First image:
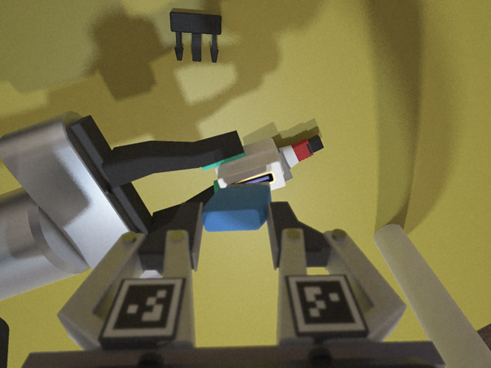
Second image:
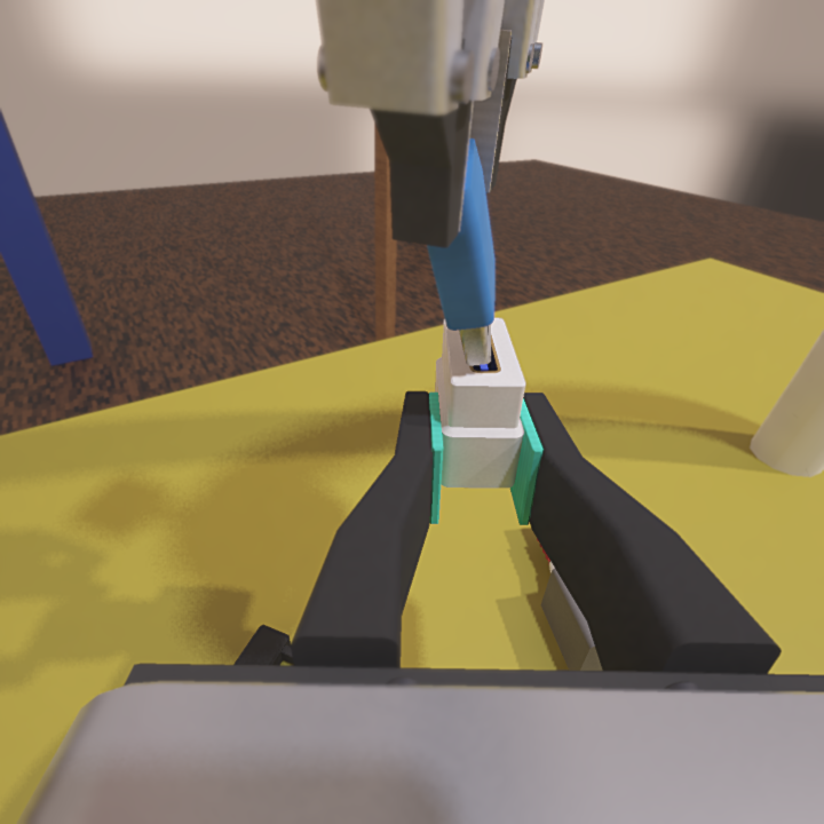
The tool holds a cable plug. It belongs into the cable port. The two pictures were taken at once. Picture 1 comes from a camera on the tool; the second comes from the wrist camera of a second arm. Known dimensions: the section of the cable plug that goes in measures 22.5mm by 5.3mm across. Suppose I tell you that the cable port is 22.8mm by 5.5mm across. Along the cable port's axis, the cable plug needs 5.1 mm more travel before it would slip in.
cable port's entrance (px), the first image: x=252, y=183
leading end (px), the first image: x=248, y=187
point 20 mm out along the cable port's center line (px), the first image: x=256, y=204
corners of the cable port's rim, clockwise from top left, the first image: x=229, y=185, x=271, y=172, x=274, y=181, x=233, y=193
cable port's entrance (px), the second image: x=480, y=347
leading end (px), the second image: x=479, y=332
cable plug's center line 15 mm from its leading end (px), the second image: x=469, y=276
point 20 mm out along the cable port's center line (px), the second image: x=489, y=264
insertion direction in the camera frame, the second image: [-0.01, 0.82, 0.57]
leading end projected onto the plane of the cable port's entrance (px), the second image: x=477, y=351
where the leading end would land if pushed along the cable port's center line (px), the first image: x=247, y=182
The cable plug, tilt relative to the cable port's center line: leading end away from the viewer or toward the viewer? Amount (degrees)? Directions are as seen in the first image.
13° away
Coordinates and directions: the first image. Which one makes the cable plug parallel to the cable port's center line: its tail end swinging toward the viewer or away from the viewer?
away
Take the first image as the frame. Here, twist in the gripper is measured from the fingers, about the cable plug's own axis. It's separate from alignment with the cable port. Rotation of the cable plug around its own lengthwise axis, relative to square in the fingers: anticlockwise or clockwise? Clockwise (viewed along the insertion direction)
anticlockwise
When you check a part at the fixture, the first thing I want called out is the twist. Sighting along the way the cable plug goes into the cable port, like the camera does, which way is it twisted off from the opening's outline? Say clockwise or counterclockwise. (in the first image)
clockwise
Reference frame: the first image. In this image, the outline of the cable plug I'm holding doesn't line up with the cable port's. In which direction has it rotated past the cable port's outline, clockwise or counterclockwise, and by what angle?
Clockwise, 8°.
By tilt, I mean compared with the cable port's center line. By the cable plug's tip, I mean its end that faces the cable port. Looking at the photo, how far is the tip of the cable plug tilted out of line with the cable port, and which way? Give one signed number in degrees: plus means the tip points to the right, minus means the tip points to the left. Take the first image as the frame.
13°
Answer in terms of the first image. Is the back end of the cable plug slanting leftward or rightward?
It slants leftward.
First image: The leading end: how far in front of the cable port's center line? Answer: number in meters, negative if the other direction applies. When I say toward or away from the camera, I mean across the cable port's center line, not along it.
0.001
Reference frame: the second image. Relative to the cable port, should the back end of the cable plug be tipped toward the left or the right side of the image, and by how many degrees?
Toward the right side, 13 degrees
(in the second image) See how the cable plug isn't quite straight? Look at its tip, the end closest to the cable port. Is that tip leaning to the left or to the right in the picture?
Right
